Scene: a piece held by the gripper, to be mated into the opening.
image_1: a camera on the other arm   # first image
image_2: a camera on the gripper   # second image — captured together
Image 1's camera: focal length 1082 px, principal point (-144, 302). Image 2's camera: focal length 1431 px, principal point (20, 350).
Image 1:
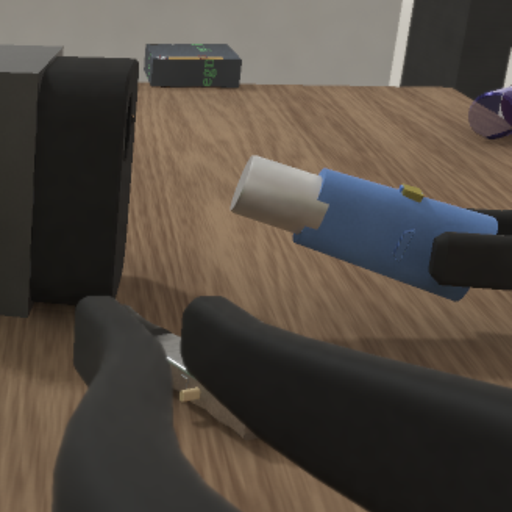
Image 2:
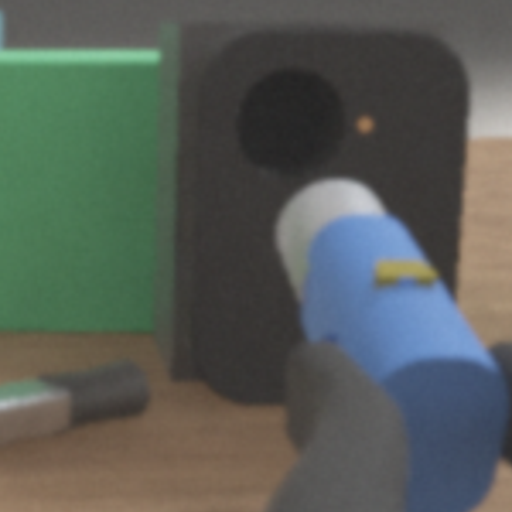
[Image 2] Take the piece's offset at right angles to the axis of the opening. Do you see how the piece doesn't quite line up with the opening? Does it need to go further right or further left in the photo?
It needs to go further left.

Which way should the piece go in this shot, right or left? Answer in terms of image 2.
It should go left.

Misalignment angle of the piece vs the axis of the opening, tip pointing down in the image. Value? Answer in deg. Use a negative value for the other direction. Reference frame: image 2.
-16

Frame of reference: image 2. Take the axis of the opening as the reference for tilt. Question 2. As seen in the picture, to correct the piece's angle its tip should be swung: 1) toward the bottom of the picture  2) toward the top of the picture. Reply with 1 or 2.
1

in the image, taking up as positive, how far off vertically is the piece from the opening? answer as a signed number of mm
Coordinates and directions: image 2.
-13 mm

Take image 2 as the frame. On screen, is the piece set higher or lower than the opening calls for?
lower
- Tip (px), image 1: (241, 183)
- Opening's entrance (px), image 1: (128, 128)
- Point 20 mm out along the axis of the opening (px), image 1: (210, 132)
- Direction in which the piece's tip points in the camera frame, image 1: [-0.92, -0.34, 0.18]
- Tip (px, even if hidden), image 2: (330, 228)
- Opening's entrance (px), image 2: (290, 124)
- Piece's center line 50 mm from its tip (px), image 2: (415, 408)
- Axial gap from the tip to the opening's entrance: 29 mm
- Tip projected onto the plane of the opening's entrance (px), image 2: (292, 203)
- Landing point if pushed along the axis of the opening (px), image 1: (124, 176)
